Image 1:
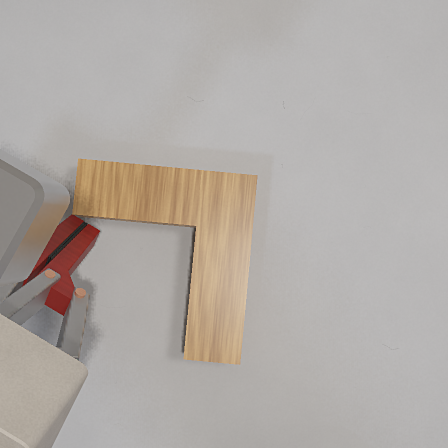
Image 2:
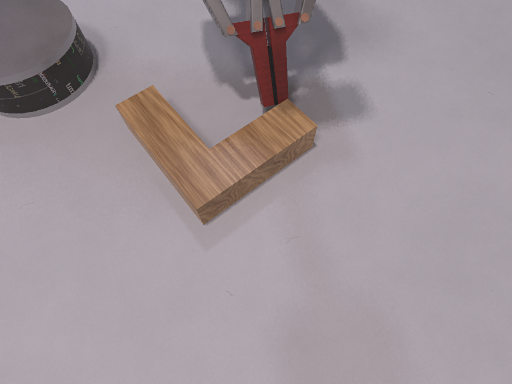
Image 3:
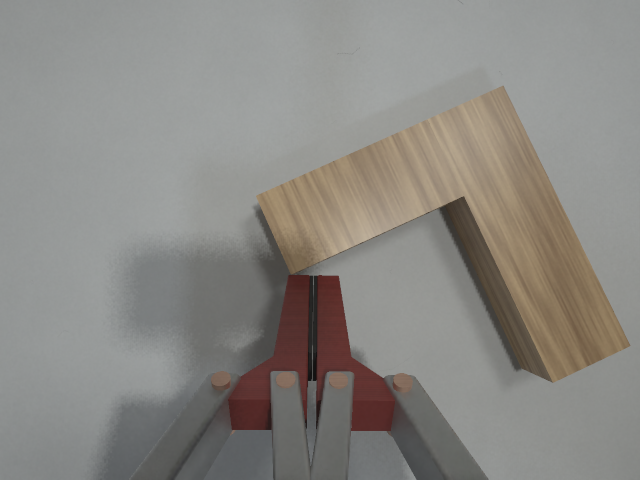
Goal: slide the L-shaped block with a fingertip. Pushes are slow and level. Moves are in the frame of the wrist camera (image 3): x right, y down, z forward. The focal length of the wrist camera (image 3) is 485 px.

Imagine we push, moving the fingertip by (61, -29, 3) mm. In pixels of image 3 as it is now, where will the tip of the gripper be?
(499, 200)

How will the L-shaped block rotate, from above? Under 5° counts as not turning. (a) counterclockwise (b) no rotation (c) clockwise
b

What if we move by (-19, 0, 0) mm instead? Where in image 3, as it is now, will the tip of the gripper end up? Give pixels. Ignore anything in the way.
(253, 288)
